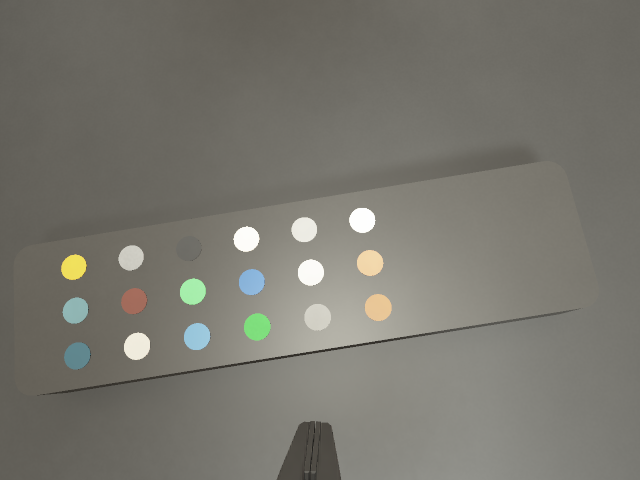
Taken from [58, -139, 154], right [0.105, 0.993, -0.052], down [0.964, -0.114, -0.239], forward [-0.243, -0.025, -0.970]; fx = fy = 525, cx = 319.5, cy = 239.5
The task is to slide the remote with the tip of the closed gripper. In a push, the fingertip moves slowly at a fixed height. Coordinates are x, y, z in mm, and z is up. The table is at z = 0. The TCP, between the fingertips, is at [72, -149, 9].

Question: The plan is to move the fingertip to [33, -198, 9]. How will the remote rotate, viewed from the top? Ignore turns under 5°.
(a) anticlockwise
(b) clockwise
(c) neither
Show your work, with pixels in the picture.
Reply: The push goes from [315, 428] to [128, 300].
In the picture, it goes mostly left.
The center of mass is at [298, 280].
The push's line passes below the center of mass.
Pushing left, below the center of mass, turns it clockwise.
Answer: b

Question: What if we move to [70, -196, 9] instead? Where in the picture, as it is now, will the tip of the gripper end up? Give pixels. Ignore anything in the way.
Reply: [140, 439]

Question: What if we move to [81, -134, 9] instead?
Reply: [377, 458]

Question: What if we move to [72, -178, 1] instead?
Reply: [212, 436]
